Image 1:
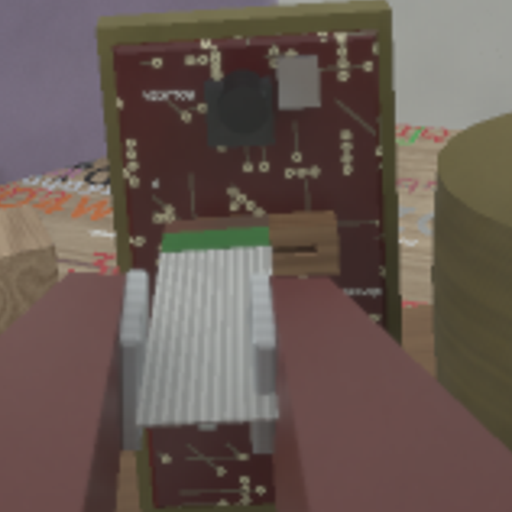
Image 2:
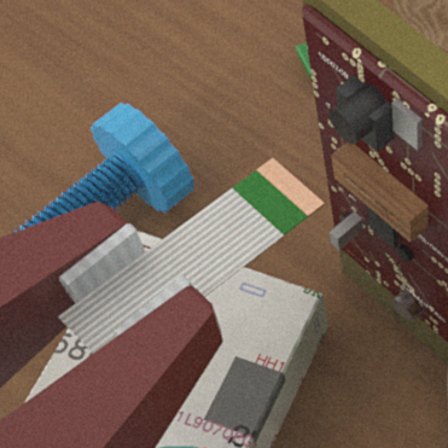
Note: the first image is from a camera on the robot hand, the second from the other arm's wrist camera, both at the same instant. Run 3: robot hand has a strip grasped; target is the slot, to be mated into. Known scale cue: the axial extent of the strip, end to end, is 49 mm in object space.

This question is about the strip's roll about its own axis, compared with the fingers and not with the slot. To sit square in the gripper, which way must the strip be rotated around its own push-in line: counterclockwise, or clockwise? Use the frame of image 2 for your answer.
It must be rotated clockwise, by 6.1 degrees.
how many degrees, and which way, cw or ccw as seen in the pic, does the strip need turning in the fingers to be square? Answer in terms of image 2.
6.1° cw
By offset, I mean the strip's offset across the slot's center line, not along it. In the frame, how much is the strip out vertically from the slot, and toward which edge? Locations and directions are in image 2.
11 mm, toward the top edge
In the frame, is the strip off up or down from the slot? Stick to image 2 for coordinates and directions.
up
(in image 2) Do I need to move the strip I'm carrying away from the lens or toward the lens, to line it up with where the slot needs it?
I need to move it away from the lens.
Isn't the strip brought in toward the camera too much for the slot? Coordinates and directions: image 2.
Yes
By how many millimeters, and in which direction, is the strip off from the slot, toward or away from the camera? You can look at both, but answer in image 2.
7 mm toward the camera
